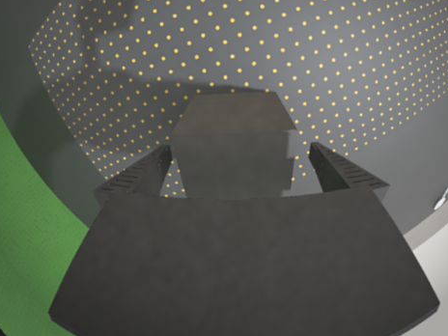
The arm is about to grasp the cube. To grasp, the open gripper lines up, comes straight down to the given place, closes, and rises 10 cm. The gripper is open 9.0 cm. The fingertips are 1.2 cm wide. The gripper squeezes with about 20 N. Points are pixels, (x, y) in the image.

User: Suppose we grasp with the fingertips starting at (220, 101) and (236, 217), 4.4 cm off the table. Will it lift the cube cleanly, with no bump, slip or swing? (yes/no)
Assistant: yes
